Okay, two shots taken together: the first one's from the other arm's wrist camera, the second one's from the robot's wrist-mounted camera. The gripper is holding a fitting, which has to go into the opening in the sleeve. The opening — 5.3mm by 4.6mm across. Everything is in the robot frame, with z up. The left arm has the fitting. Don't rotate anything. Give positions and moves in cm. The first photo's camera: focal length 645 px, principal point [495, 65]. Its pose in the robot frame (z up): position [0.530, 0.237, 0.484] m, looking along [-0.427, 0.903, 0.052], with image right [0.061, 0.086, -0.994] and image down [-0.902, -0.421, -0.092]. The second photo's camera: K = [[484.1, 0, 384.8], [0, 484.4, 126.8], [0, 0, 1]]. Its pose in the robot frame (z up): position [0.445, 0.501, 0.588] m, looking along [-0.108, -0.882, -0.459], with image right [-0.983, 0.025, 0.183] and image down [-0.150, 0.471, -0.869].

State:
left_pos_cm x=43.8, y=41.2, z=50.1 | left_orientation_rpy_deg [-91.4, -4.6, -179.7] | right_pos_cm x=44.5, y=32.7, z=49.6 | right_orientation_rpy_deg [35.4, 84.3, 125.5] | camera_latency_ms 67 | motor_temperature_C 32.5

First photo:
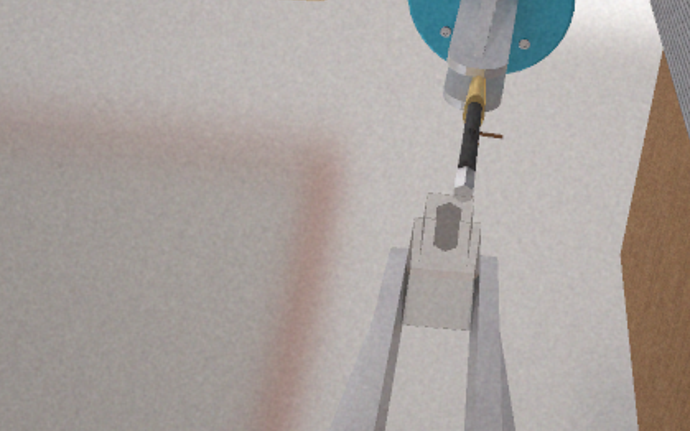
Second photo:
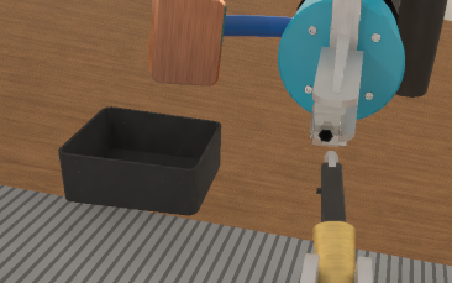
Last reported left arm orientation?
[-91.4, -4.6, -179.7]
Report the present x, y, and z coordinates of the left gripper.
x=43.8, y=41.2, z=50.1
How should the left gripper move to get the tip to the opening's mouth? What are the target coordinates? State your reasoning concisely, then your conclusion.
Now at x=43.8, y=41.2, z=50.1
Move by x=0.3, y=-1.1, z=0.2
x: 43.8 + 0.3 = 44.1
y: 41.2 - 1.1 = 40.1
z: 50.1 + 0.2 = 50.3
Final answer: x=44.1, y=40.1, z=50.3
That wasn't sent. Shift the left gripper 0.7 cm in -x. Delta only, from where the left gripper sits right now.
x=-0.7, y=0.0, z=0.0
